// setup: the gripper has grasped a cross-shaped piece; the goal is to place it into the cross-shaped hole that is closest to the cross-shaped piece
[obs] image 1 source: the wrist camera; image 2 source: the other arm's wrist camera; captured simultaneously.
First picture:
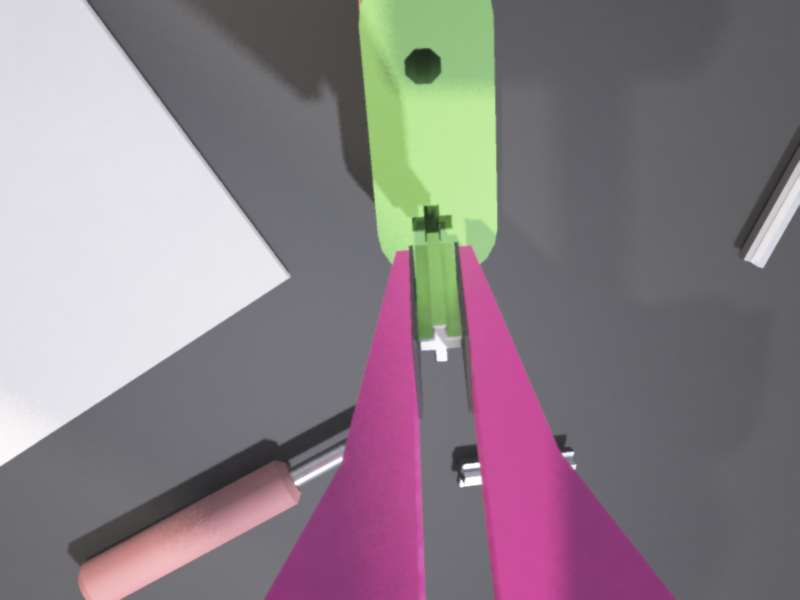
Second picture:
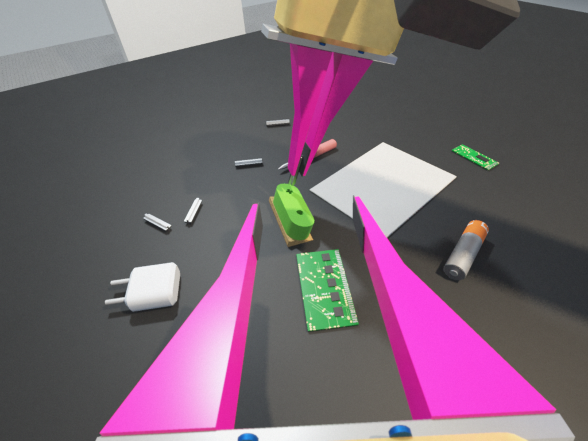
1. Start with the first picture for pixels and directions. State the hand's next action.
Shift the cross-shaped piece 0.001 m towards the camera. Then slide it straight in.
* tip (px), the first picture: [433, 248]
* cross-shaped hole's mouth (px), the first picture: [431, 223]
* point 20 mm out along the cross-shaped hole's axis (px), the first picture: [435, 271]
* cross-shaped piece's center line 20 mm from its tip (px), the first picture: [437, 300]
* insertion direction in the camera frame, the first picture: [-0.01, -0.53, 0.85]
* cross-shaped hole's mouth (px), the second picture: [289, 191]
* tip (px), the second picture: [291, 184]
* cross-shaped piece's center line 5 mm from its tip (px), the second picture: [292, 180]
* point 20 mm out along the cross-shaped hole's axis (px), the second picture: [294, 175]
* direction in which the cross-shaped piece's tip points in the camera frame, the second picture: [-0.25, 0.74, 0.62]
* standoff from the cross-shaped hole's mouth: 0.009 m
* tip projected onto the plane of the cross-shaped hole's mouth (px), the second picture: [289, 190]
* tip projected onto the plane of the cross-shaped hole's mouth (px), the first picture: [432, 227]
